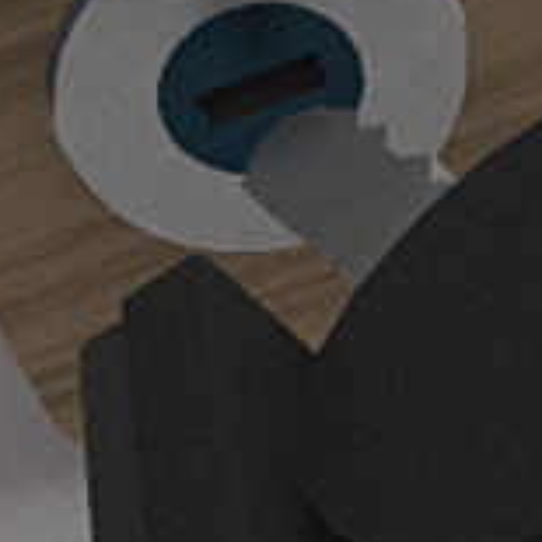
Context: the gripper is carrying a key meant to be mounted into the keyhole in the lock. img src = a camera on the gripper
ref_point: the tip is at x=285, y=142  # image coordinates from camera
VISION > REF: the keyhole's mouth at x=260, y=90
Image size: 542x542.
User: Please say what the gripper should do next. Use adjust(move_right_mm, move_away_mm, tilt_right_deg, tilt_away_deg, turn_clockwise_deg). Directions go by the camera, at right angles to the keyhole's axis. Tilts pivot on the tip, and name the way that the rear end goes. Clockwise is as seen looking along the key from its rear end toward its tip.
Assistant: adjust(-0.6, -0.2, -14, 20, 18)
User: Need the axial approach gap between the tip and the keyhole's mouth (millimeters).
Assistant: 6 mm
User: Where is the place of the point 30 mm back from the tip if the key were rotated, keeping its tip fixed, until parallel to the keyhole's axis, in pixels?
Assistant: x=388, y=481
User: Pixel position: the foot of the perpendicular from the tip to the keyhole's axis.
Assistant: x=276, y=142
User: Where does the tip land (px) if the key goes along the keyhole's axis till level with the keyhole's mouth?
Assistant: x=269, y=90
